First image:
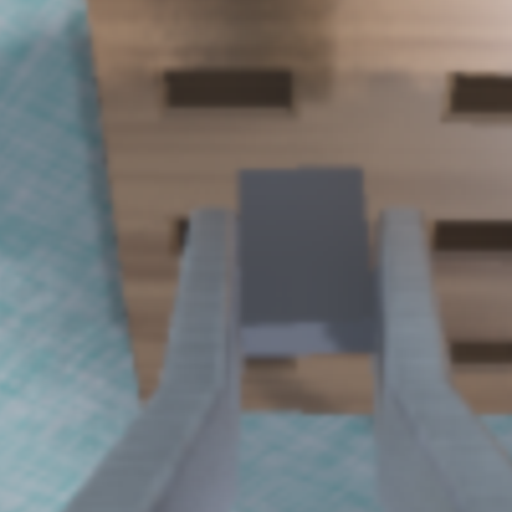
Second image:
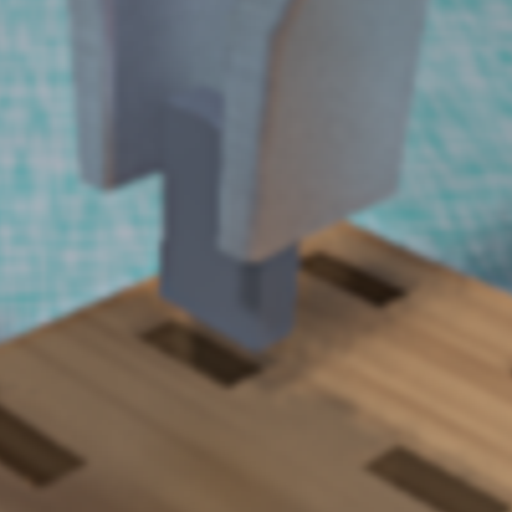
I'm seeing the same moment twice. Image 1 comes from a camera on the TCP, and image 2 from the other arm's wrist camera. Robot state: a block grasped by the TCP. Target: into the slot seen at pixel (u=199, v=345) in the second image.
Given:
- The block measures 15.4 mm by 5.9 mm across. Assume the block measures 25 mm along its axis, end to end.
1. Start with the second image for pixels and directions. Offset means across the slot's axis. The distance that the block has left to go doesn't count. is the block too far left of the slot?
no

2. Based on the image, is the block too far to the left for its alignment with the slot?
No

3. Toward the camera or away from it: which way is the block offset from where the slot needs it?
Toward

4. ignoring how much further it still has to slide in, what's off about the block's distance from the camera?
it's too close
